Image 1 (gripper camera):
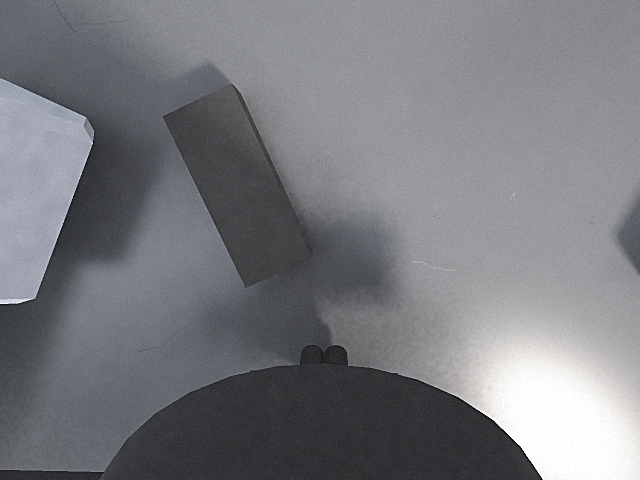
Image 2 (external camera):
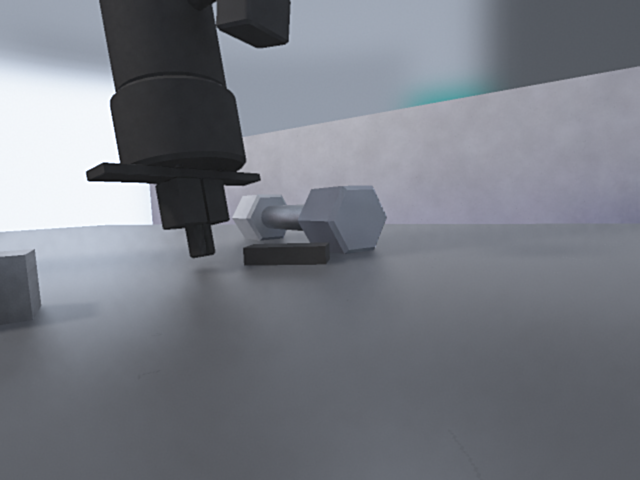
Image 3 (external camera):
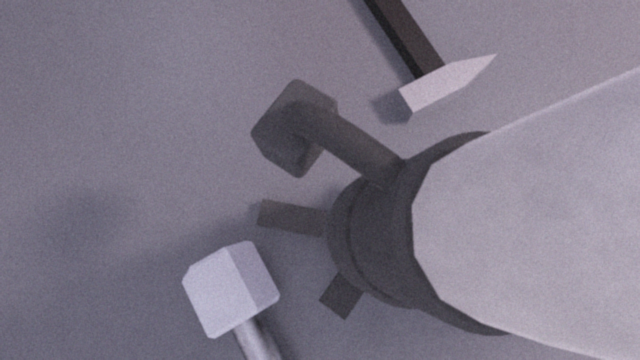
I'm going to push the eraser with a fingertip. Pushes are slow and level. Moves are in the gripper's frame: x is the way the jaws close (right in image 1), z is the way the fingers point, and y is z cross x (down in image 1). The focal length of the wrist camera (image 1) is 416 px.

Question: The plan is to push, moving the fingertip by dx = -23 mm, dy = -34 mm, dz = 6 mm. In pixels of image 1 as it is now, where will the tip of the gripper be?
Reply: (246, 248)

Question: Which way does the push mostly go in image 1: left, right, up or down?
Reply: up

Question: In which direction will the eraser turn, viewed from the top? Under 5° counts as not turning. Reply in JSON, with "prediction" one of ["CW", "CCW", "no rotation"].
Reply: {"prediction": "CW"}

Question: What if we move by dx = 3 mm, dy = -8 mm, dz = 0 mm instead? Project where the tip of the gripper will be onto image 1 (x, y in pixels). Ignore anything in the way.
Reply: (332, 339)

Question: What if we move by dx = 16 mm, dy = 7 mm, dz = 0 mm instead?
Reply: (377, 382)

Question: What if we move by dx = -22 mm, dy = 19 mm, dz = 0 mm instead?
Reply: (252, 411)

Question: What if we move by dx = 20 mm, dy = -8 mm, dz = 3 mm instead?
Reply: (390, 335)

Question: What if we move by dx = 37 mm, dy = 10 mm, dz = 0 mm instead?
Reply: (444, 391)
